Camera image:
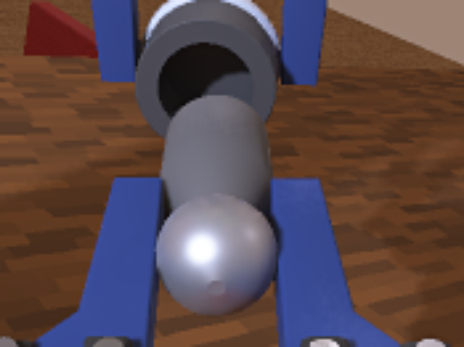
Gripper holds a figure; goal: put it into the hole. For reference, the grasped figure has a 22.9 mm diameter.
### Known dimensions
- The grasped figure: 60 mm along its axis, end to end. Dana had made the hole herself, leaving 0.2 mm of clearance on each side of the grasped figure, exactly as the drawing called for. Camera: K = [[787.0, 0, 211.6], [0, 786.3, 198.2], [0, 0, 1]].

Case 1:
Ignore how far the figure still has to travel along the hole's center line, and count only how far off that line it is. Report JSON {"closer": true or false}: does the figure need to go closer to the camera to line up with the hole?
{"closer": true}
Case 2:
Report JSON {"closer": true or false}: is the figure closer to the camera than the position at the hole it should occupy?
{"closer": false}
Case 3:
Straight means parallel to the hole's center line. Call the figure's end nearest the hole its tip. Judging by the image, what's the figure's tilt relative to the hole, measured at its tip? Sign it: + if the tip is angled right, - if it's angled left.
-2°
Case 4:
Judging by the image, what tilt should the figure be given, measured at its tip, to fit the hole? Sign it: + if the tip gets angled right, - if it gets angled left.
2°
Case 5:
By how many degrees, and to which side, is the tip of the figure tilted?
2° to the left
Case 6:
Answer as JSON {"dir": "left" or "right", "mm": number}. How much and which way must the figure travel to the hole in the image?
{"dir": "left", "mm": 4.5}
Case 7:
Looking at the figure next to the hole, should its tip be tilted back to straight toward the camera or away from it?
Its tip should be tilted back toward the camera.
